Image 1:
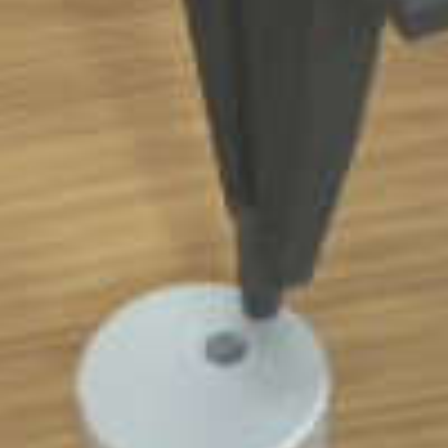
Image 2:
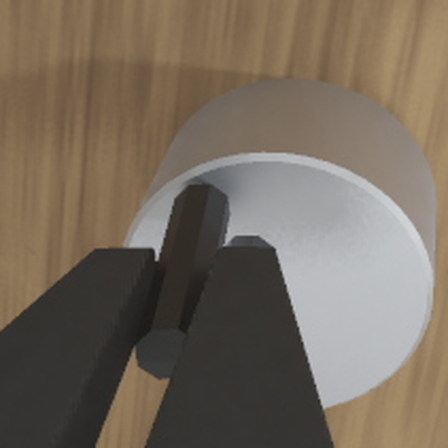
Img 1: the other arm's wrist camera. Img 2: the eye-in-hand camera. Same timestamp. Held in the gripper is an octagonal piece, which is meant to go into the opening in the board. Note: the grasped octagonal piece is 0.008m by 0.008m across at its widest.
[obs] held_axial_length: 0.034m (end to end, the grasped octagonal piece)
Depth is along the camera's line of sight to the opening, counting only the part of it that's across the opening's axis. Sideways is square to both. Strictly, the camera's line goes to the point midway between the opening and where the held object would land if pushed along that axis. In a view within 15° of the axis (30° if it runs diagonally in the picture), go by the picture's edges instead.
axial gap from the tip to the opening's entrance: 2 mm
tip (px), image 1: [261, 305]
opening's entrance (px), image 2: [249, 258]
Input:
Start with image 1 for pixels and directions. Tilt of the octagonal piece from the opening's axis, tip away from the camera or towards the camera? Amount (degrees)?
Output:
away, 5°
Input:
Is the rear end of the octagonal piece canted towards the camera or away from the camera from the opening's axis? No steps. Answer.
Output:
towards
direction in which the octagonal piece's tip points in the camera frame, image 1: [0.02, 0.50, 0.86]
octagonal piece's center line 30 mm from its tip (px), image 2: [173, 332]
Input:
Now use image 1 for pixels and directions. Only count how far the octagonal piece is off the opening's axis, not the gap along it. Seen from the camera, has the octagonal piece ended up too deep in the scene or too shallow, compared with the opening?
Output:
Too deep
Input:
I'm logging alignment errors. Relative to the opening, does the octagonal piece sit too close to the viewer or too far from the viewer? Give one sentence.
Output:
It sits too far from the viewer.
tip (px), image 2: [202, 206]
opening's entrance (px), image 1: [224, 349]
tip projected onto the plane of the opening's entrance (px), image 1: [261, 311]
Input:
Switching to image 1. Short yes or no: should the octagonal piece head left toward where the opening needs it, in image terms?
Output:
Yes
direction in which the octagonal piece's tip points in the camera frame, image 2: [-0.11, -0.48, 0.87]
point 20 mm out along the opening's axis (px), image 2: [226, 335]
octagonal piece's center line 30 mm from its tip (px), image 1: [256, 208]
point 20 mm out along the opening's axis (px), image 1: [221, 281]
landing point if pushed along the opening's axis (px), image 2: [205, 199]
